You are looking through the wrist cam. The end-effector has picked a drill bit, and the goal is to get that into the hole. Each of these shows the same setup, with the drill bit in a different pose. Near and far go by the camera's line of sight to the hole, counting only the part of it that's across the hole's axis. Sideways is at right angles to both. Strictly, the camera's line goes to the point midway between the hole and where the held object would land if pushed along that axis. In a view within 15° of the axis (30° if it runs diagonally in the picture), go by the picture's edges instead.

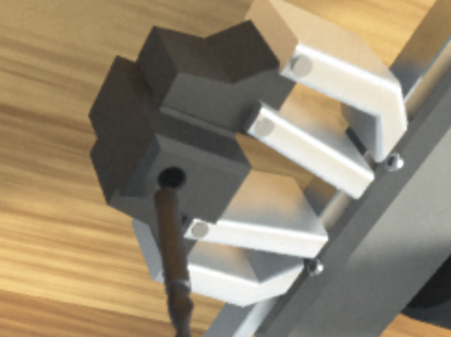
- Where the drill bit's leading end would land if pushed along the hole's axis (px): (160, 185)

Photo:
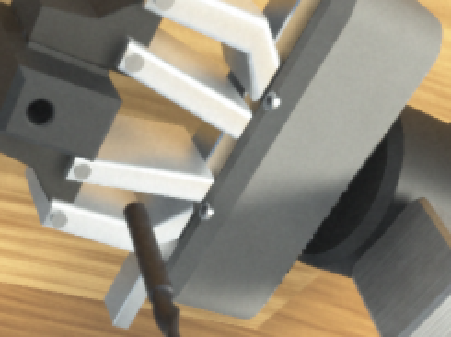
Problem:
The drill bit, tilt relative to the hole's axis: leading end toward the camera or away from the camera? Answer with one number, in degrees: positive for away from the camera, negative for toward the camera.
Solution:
4
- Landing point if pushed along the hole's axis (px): (106, 152)

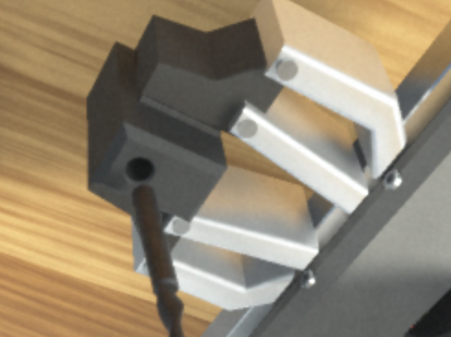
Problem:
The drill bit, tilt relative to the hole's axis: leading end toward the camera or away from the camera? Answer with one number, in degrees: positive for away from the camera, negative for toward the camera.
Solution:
-2
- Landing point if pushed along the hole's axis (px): (141, 179)

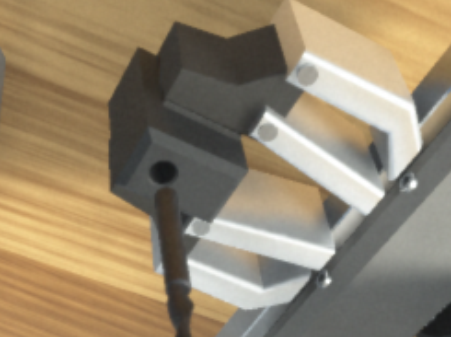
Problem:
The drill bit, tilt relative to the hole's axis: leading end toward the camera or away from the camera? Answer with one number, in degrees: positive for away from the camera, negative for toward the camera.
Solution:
0
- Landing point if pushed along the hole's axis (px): (162, 174)

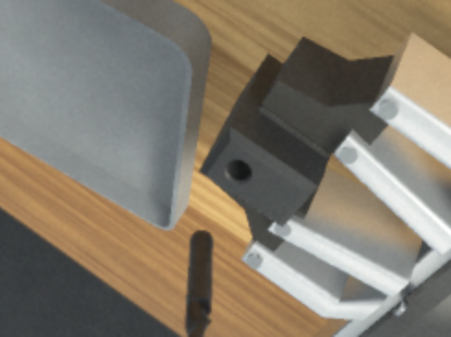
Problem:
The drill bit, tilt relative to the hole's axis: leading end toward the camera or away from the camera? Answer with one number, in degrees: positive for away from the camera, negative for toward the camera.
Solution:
19
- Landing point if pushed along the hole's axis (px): (238, 164)
